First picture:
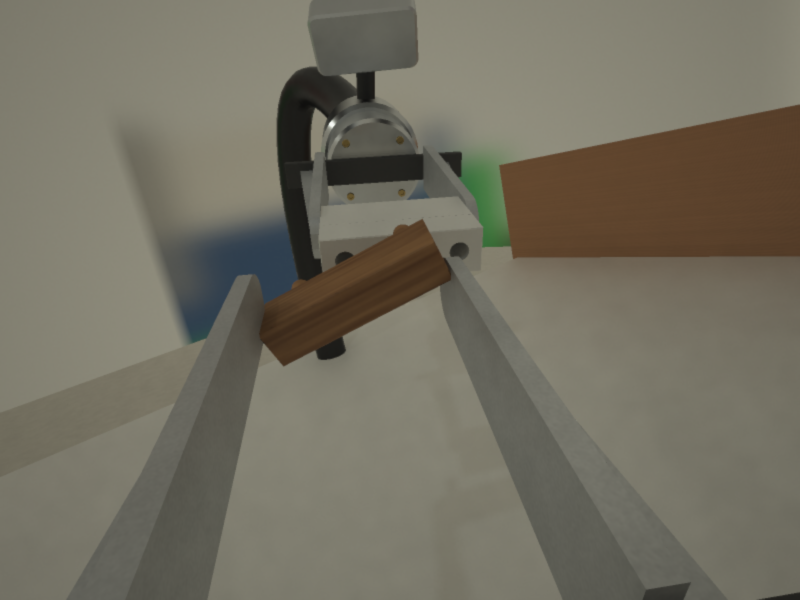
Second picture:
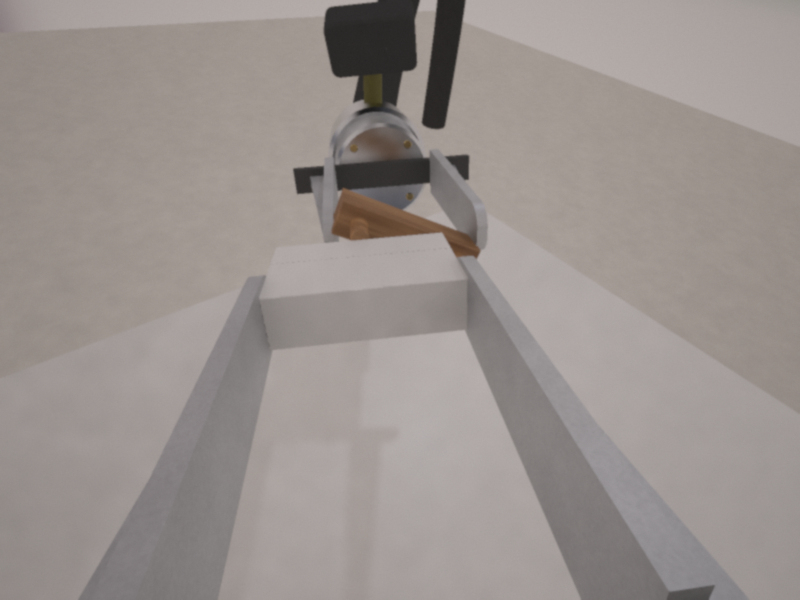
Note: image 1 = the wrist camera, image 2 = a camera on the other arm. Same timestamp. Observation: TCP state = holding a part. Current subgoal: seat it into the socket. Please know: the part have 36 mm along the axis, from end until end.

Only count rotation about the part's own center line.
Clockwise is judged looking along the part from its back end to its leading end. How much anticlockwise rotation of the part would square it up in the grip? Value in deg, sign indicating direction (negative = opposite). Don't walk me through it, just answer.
-25

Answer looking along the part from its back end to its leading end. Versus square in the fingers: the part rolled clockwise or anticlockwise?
Anticlockwise

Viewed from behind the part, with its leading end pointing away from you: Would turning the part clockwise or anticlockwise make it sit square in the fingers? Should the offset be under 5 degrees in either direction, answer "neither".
Clockwise
